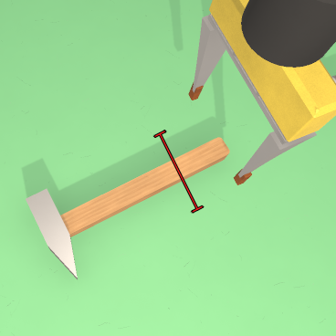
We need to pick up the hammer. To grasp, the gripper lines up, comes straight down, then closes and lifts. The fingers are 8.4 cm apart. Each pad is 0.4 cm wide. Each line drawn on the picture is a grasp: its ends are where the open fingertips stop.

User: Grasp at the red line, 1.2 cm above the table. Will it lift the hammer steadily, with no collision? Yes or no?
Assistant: No
